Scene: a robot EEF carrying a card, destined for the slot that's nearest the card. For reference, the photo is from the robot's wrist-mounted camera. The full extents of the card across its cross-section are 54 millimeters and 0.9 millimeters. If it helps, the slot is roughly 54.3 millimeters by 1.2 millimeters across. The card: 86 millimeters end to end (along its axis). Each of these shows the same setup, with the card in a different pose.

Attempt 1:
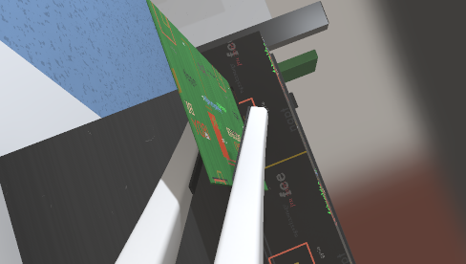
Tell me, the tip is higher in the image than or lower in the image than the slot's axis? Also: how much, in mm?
Higher, 0.1 mm

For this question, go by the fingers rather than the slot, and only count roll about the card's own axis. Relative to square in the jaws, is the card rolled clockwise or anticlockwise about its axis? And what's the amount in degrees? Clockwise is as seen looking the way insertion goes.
Anticlockwise, 24°

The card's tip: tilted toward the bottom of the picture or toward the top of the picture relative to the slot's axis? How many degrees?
0°

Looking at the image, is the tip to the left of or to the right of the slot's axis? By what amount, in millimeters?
Right, 0.1 mm
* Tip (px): x=246, y=135
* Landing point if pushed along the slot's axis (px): x=250, y=137

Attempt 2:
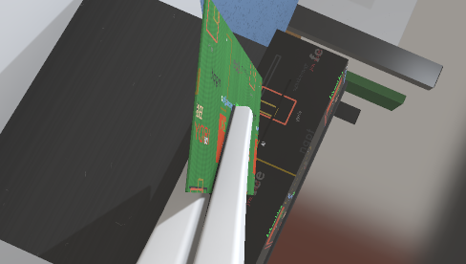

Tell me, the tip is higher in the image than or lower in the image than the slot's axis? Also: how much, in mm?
Lower, 6.6 mm

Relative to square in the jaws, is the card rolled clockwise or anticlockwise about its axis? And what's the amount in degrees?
0°

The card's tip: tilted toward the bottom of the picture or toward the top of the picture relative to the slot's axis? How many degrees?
Up, 3°

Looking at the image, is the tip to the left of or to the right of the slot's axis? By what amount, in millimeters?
Left, 2.9 mm
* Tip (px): x=257, y=135
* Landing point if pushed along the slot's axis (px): x=260, y=140

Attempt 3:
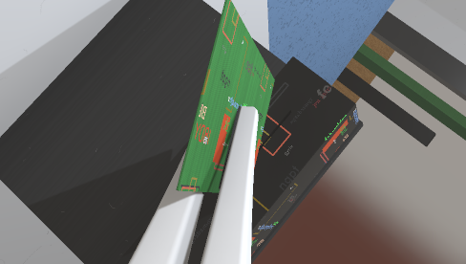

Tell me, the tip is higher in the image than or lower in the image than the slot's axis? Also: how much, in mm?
Higher, 6.8 mm

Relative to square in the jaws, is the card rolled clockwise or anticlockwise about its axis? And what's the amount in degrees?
Clockwise, 9°

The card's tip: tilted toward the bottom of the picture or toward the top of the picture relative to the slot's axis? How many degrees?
Up, 4°

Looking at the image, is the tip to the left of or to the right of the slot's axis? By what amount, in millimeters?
Right, 5.2 mm
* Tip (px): x=261, y=135
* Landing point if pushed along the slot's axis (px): x=266, y=139

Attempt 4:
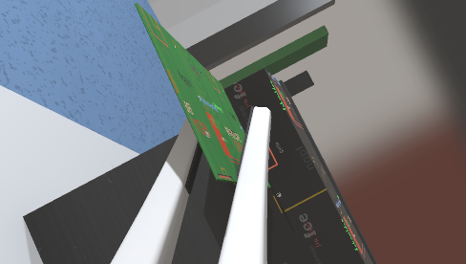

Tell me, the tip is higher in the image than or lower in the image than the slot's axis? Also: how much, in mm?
Higher, 21.2 mm

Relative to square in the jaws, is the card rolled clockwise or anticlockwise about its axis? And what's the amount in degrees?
Anticlockwise, 30°

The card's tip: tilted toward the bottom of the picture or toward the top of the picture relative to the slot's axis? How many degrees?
Down, 4°

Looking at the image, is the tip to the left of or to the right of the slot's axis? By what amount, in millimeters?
Left, 9.8 mm
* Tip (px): x=244, y=135
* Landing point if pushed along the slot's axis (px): x=248, y=136

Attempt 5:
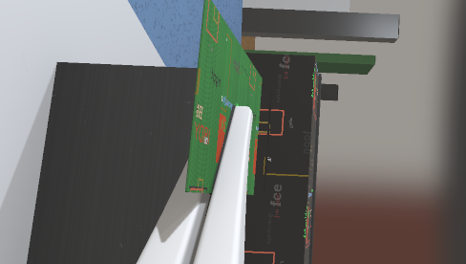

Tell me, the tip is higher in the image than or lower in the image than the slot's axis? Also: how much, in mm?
0.0 mm

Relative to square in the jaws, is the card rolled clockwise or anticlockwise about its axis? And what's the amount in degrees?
0°

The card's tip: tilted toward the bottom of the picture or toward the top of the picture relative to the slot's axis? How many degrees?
0°

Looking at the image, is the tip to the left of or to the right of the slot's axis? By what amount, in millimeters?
0.0 mm
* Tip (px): x=257, y=135
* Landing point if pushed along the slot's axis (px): x=267, y=143

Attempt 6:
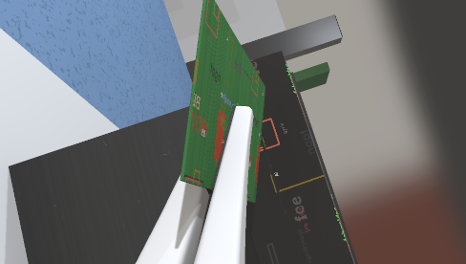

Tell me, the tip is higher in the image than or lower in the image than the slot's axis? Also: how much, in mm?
Higher, 6.6 mm

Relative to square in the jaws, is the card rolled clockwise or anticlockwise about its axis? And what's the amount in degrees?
0°

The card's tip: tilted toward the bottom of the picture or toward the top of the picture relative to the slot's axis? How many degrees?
Down, 3°

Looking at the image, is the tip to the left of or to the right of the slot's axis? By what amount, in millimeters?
Left, 2.7 mm
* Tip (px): x=259, y=143
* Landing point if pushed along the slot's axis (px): x=262, y=145

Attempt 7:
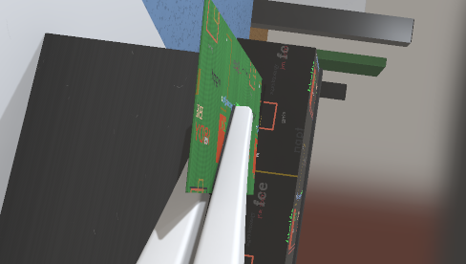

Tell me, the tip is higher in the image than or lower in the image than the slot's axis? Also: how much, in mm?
Lower, 0.6 mm

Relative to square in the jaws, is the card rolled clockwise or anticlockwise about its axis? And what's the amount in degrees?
0°

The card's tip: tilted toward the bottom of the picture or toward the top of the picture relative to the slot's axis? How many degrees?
0°

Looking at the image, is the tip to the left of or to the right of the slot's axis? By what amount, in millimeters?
Right, 2.5 mm
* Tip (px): x=256, y=135
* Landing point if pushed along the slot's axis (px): x=261, y=138

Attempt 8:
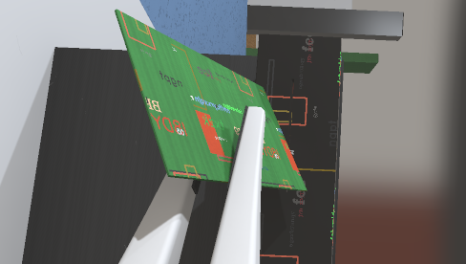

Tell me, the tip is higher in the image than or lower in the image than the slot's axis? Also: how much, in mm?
Lower, 2.4 mm

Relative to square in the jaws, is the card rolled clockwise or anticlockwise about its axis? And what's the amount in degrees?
Anticlockwise, 28°

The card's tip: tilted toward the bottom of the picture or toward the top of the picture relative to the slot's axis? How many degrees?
Down, 2°

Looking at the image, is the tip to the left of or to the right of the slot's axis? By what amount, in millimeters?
Left, 1.7 mm
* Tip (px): x=283, y=137
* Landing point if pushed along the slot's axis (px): x=285, y=139
